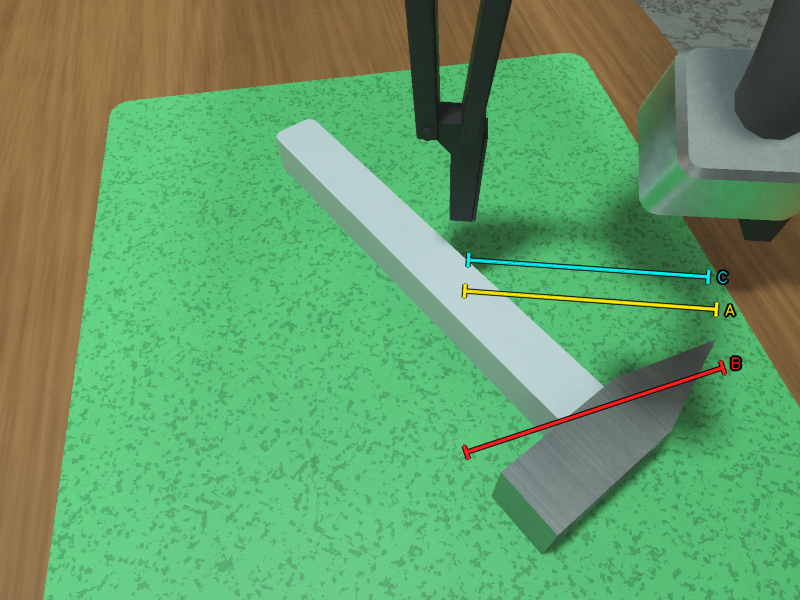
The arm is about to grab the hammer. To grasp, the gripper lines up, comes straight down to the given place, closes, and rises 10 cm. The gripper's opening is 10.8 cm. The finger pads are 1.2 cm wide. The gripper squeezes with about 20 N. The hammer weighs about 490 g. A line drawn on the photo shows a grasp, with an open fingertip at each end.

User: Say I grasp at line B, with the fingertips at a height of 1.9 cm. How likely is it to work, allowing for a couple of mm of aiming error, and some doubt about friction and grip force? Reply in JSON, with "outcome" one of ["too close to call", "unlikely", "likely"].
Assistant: {"outcome": "likely"}
